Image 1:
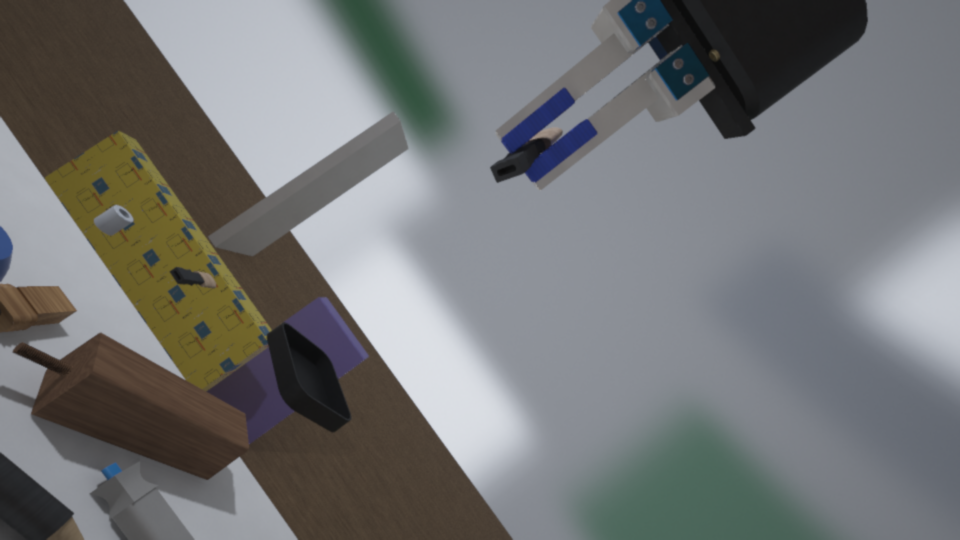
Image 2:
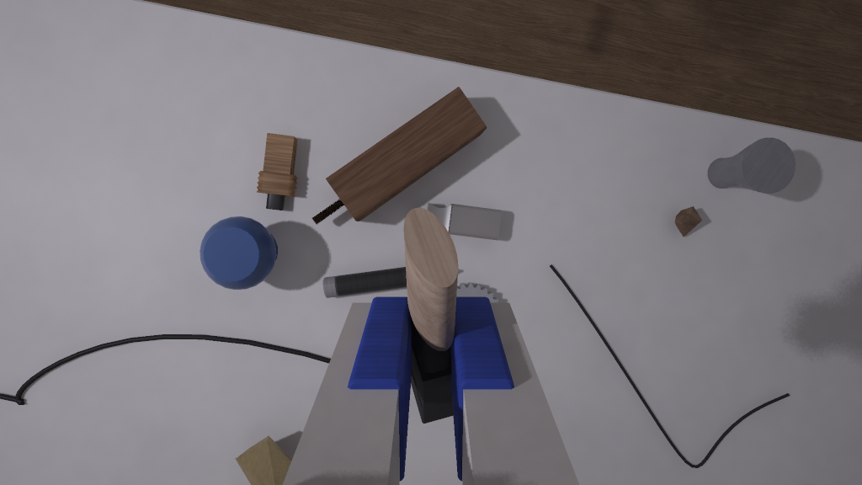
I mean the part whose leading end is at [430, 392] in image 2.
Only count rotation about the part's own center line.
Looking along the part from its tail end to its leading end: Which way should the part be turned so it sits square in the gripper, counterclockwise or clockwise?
Clockwise
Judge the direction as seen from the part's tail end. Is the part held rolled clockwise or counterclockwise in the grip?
Counterclockwise
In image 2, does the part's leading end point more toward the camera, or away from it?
Away
